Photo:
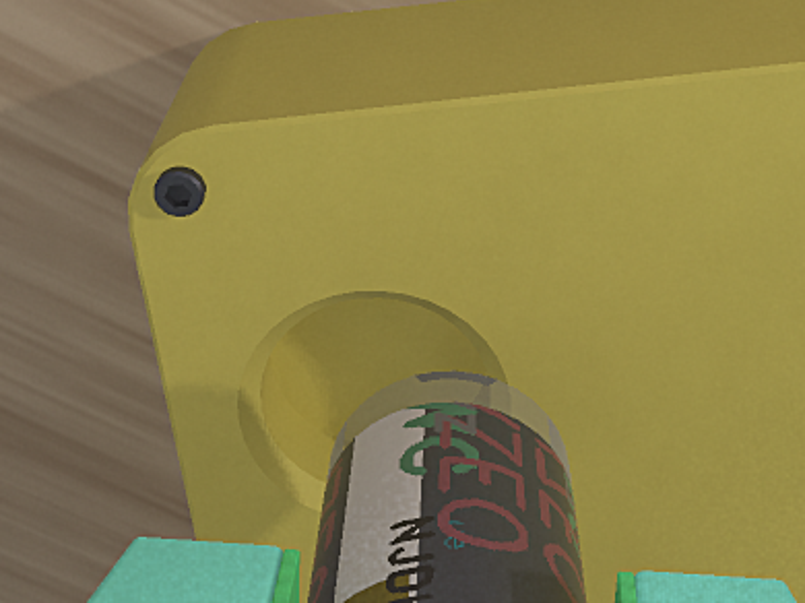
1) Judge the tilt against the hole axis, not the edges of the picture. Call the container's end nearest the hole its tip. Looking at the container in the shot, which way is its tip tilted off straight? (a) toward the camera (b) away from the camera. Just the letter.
b

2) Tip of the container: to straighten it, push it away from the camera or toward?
Toward

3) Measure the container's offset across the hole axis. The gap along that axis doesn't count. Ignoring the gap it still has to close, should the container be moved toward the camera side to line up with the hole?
No

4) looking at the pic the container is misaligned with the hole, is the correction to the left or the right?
to the left
